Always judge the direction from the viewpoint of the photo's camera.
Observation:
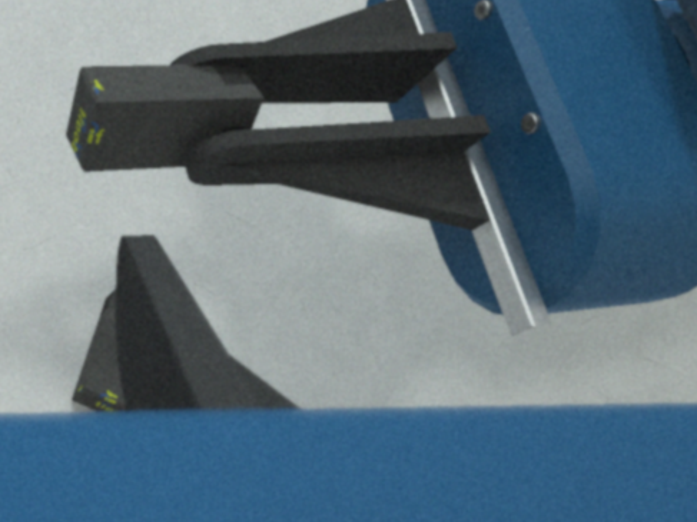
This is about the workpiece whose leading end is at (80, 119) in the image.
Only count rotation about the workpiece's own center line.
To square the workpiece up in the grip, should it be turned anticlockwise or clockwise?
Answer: Clockwise
